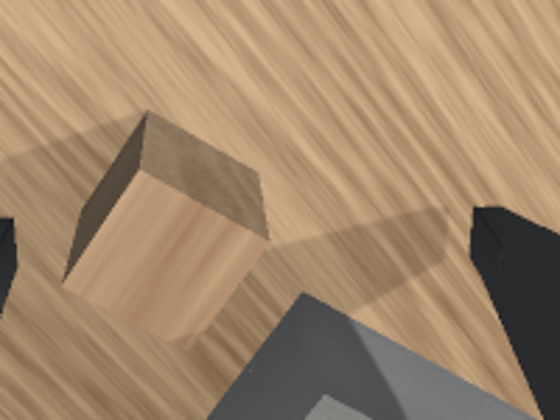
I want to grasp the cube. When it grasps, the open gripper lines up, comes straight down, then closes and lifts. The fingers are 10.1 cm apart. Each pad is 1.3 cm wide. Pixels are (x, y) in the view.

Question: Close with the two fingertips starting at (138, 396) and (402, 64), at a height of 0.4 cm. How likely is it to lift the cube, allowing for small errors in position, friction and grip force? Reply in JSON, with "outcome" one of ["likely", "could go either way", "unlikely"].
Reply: {"outcome": "could go either way"}
